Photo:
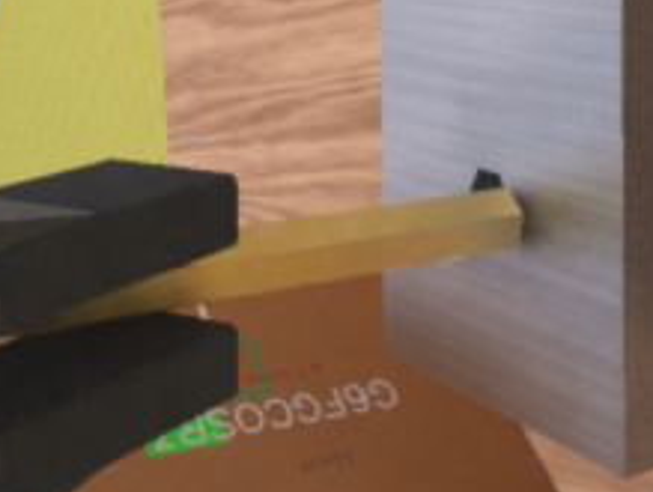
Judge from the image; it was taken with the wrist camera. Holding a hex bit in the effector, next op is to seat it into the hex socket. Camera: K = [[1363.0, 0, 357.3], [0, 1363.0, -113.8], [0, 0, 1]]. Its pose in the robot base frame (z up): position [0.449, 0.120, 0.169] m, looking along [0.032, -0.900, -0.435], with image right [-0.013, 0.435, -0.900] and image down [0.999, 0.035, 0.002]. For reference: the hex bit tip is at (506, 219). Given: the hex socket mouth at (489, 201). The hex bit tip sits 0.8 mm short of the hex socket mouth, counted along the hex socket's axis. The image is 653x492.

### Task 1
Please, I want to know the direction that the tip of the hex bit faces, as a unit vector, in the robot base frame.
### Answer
[0.00, -0.10, -1.00]
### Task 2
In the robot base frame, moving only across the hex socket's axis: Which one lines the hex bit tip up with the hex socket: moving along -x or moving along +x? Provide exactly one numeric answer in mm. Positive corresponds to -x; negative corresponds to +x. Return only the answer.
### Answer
1.1
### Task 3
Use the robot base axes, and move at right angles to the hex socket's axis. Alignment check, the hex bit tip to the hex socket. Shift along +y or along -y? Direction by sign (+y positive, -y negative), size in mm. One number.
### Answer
-5.0
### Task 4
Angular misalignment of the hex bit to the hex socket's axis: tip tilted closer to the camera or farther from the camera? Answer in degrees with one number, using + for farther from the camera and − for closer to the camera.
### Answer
0
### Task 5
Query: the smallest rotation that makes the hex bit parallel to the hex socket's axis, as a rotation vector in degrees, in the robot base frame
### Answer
[0, 0, 0]
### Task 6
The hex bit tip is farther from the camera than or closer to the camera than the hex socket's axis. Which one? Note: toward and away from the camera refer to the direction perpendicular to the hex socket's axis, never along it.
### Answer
Closer
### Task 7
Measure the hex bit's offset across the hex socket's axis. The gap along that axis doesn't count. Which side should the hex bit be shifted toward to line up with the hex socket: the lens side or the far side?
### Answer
the far side
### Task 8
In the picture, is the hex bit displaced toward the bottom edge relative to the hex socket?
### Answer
Yes
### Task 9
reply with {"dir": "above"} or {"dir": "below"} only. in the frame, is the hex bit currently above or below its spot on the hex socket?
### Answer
{"dir": "below"}
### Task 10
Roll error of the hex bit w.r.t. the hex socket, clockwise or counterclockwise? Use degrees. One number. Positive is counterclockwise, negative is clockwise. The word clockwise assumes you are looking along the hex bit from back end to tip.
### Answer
21
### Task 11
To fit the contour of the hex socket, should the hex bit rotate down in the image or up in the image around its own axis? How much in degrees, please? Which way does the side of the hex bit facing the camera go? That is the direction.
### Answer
Down, 21°
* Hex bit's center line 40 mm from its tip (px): (237, 262)
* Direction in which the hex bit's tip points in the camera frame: [0.85, 0.00, 0.52]
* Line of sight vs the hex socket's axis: 54°
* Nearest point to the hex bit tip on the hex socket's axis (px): (484, 202)
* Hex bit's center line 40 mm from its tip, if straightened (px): (237, 262)
